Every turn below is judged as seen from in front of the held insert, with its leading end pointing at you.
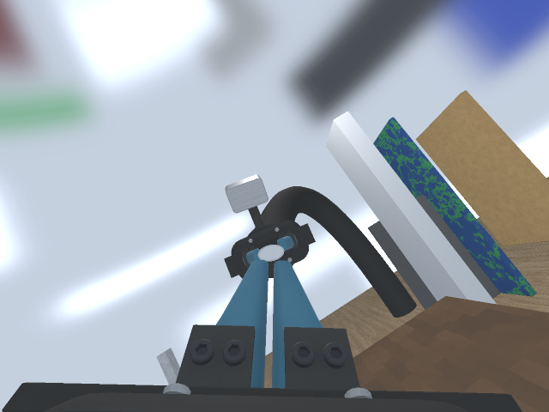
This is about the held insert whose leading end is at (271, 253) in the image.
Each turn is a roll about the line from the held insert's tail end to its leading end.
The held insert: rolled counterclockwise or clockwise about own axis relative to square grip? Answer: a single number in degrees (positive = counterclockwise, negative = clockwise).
-11
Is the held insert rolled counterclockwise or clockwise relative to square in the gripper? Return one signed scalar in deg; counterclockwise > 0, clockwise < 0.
-11
